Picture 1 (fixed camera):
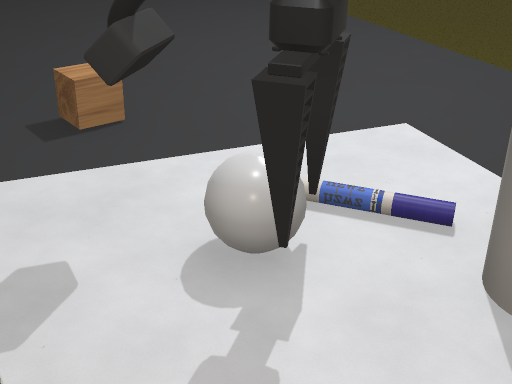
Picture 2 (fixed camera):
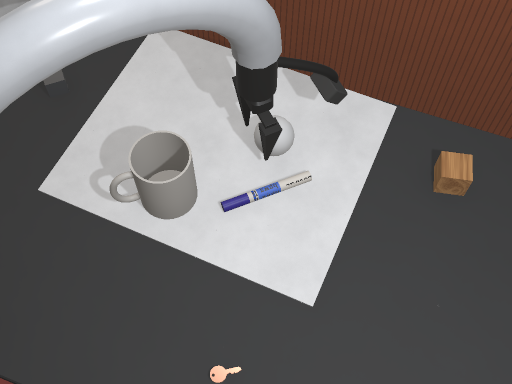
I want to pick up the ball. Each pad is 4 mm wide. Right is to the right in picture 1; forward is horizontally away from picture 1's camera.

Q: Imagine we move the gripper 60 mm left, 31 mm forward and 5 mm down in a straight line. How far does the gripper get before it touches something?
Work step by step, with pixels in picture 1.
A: Path of the gripper's tip: [299, 217] to [201, 199]
Height above the table: 26 mm to 22 mm
After 33 mm, a finger hits the ball at [236, 222].
Answer: About 33 mm
